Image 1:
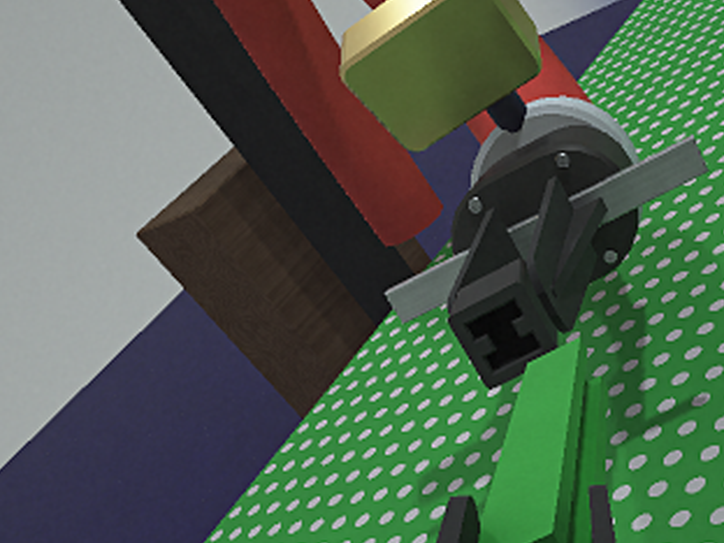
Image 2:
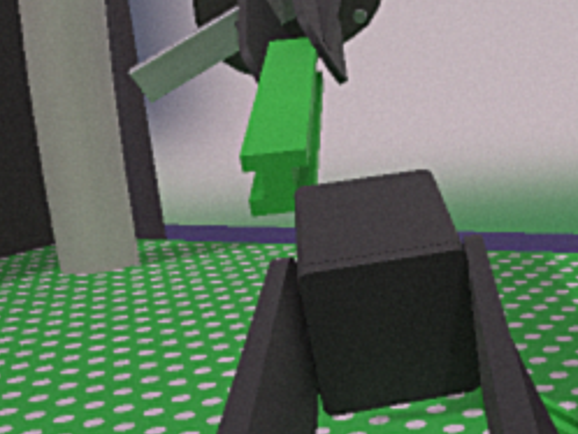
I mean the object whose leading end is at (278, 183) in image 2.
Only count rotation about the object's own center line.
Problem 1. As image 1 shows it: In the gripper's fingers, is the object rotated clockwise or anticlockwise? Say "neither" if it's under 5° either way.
anticlockwise
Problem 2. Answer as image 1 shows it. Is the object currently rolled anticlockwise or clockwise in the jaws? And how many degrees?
anticlockwise, 24°
